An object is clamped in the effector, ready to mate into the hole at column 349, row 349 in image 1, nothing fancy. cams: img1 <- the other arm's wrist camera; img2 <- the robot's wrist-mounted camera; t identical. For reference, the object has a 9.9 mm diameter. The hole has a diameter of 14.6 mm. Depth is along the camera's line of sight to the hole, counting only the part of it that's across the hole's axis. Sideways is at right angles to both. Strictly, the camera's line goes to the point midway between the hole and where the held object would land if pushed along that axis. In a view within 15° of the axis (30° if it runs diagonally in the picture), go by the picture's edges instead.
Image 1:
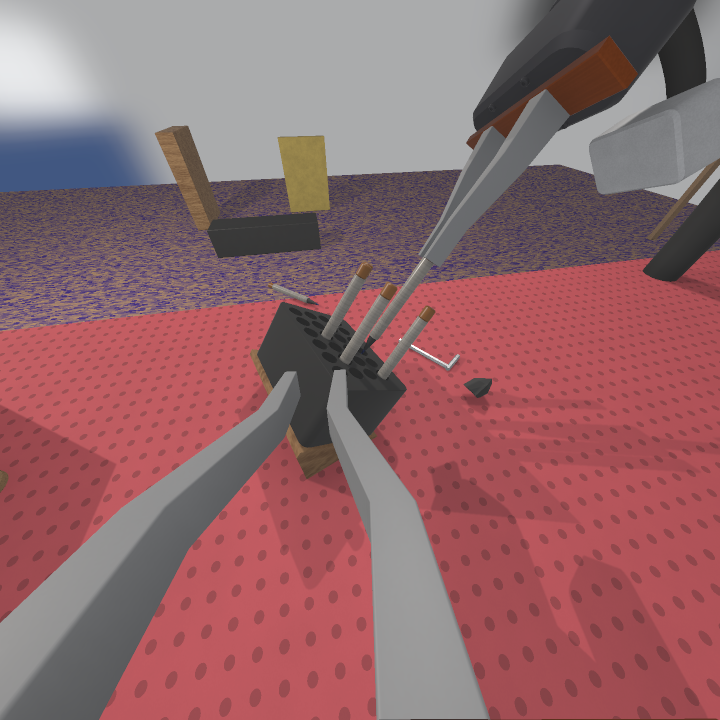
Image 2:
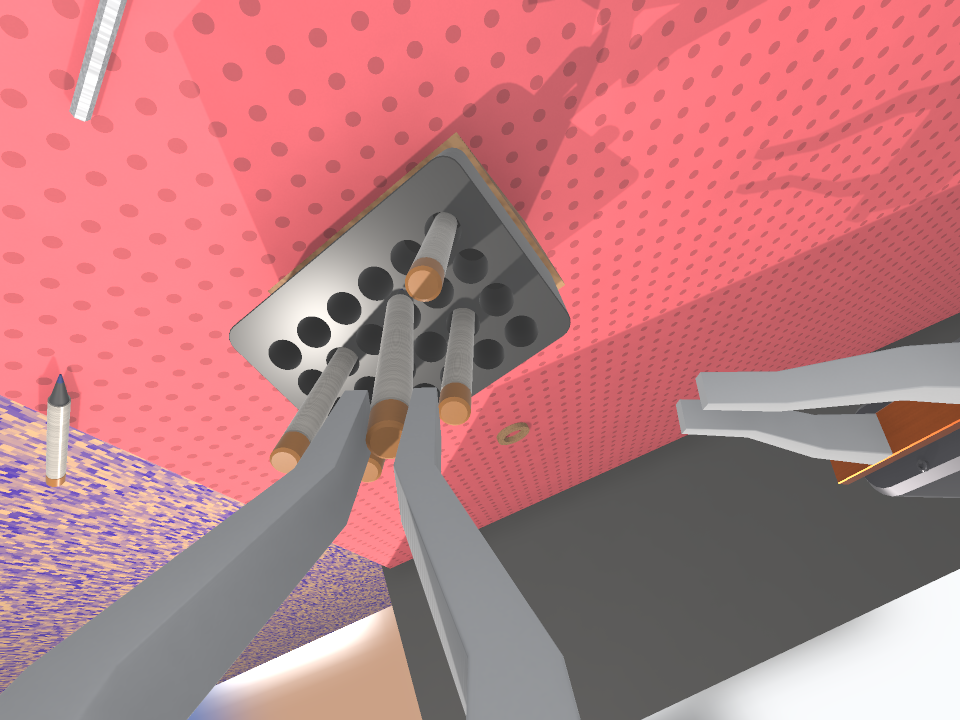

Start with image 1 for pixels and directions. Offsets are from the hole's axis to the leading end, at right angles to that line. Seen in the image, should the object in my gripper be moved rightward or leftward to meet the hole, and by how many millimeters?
Leftward, 12 mm
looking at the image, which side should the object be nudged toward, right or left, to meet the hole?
left
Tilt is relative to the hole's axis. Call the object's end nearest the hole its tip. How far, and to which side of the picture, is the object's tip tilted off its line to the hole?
1.8° to the left
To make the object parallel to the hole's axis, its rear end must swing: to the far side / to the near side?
Far side
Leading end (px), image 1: (361,353)
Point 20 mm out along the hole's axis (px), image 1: (360,332)
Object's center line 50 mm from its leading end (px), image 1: (391,312)
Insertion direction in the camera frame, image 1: [-0.51, 0.77, 0.37]
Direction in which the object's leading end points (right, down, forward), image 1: [-0.51, 0.72, 0.47]
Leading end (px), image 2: (401,289)
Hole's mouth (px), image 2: (403,316)
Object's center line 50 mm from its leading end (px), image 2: (398,334)
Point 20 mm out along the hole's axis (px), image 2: (396,334)
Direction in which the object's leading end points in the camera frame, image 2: [-0.11, -0.42, 0.90]
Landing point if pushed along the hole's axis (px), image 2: (402,288)
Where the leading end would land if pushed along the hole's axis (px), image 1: (360,355)
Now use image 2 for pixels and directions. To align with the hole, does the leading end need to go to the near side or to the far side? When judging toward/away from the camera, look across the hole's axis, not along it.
Far side
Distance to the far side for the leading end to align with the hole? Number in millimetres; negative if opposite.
11
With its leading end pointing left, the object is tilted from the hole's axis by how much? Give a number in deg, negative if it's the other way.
6.0
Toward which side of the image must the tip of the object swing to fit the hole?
Right
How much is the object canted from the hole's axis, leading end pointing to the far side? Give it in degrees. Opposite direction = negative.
3.2
